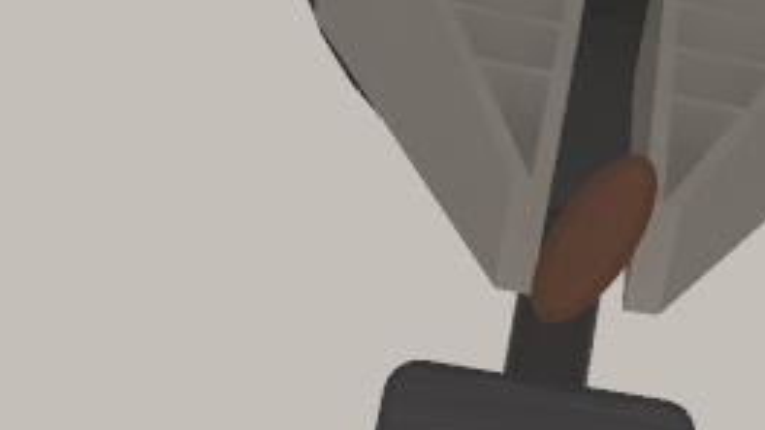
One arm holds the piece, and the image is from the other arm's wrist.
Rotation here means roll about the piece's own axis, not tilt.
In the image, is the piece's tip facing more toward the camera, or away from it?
toward
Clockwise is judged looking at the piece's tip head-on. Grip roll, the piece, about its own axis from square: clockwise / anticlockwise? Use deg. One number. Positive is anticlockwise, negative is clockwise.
-22.8
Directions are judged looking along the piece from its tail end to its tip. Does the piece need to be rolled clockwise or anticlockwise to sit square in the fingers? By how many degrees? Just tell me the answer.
clockwise, 22.8 degrees
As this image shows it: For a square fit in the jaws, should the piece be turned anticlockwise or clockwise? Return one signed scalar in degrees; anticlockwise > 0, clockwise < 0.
22.8
